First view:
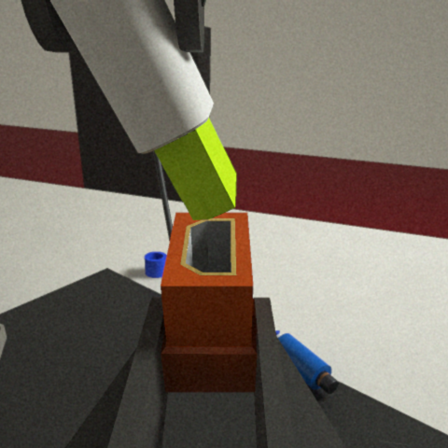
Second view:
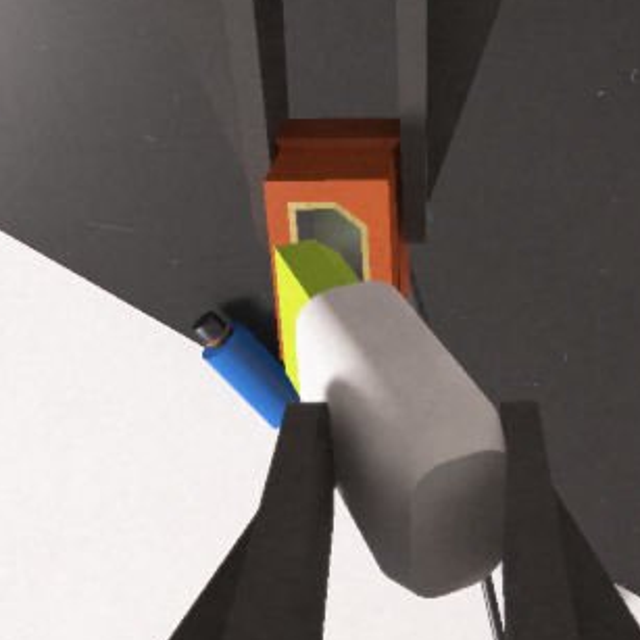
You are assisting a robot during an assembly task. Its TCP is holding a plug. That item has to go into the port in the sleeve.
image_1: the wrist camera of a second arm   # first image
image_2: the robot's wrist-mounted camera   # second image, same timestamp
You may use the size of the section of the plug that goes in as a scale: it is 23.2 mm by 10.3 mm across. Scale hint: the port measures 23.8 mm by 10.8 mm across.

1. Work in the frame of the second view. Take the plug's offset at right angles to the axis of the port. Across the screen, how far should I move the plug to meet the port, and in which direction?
2 mm to the right
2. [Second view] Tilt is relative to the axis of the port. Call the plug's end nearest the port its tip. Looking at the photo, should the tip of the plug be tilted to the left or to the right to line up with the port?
To the right.
